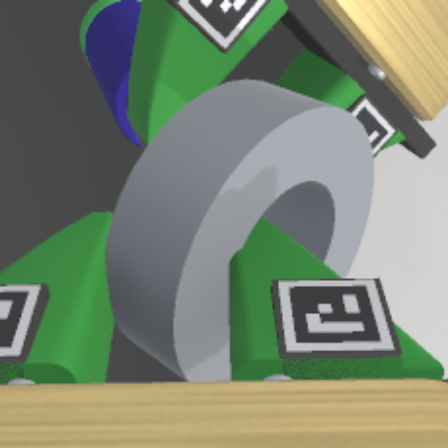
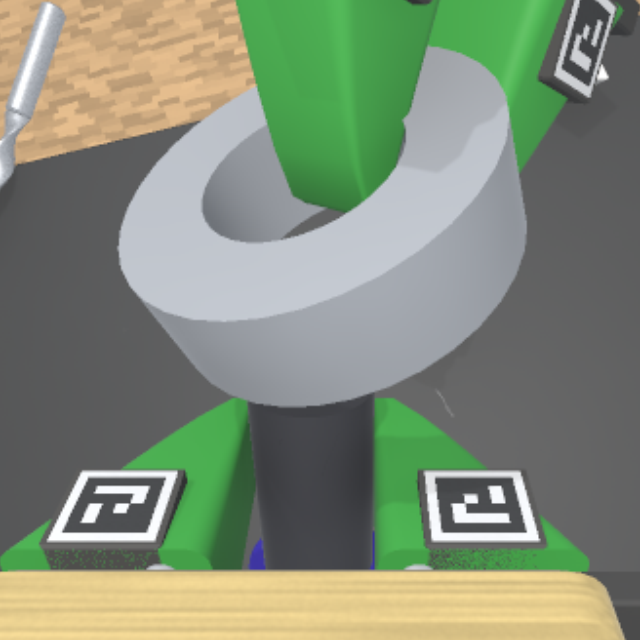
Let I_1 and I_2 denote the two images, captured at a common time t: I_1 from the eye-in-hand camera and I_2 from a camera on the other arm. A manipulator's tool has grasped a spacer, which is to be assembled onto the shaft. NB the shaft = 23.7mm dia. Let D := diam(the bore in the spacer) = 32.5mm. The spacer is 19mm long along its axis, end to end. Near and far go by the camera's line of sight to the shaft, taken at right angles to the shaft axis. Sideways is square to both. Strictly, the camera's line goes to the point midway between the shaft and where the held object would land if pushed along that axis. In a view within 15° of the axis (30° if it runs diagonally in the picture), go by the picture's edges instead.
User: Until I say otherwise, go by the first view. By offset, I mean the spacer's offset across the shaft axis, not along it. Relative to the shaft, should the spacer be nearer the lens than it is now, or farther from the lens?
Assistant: Farther
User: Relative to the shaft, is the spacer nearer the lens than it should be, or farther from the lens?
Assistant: Nearer
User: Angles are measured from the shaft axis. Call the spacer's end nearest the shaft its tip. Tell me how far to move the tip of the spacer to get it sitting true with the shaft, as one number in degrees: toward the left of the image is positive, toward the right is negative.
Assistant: -26°
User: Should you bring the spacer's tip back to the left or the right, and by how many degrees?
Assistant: The right, 26°
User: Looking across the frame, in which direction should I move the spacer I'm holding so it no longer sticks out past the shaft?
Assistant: To the right.
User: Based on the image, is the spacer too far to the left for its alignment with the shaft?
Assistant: Yes
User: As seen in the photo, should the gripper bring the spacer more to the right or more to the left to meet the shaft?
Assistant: It should bring it more to the right.
